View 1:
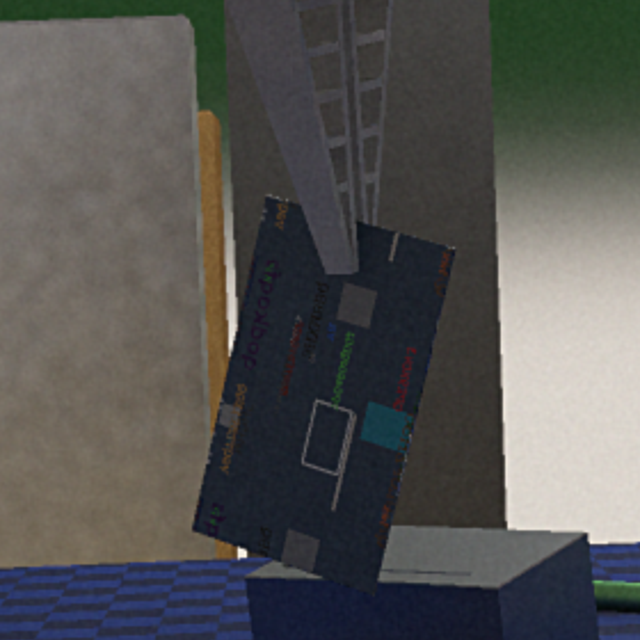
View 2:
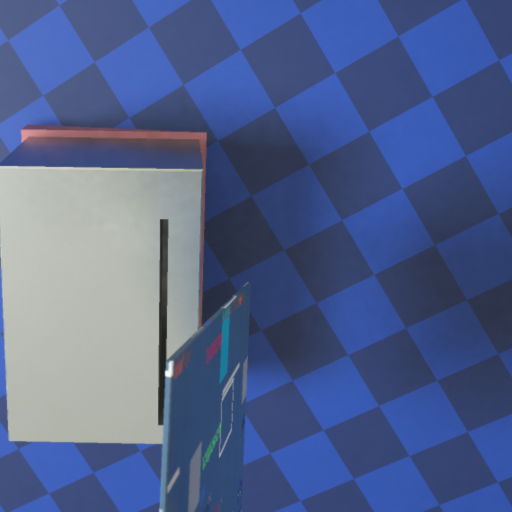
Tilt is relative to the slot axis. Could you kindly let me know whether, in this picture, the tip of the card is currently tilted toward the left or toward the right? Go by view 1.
The tip is tilted toward the left.
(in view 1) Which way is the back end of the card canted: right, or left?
It's canted right.
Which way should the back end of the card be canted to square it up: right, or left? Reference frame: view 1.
It should be canted left.
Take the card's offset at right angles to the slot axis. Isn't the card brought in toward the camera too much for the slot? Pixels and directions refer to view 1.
Yes
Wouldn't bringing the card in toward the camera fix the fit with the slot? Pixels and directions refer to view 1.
No
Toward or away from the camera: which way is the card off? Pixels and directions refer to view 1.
Toward the camera
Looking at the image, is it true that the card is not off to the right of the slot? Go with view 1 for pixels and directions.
Yes
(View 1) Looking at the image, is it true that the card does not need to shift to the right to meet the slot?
No
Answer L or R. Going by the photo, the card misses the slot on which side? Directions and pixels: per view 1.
L
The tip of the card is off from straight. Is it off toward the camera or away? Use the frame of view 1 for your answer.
toward
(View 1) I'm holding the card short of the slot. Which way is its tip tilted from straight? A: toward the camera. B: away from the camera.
A
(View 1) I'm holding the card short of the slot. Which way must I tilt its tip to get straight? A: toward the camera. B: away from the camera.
B
